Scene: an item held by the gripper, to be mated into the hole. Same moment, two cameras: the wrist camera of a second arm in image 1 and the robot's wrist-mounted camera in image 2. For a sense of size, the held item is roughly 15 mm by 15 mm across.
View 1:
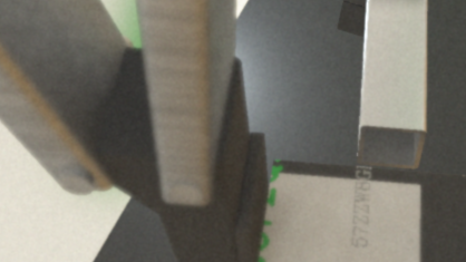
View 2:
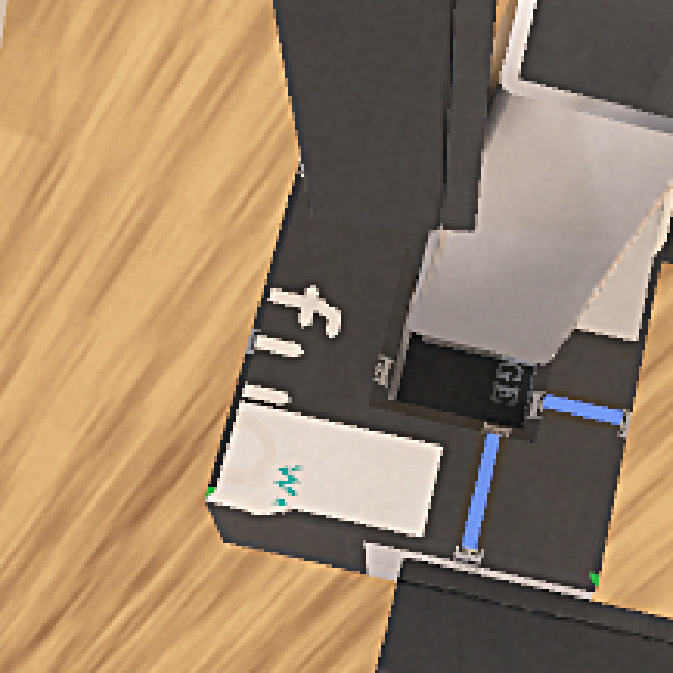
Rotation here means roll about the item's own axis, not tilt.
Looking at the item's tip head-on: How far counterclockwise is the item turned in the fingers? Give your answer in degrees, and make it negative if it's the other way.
8

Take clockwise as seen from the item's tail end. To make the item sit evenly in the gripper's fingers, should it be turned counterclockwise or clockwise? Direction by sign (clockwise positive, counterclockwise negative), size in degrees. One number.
-8
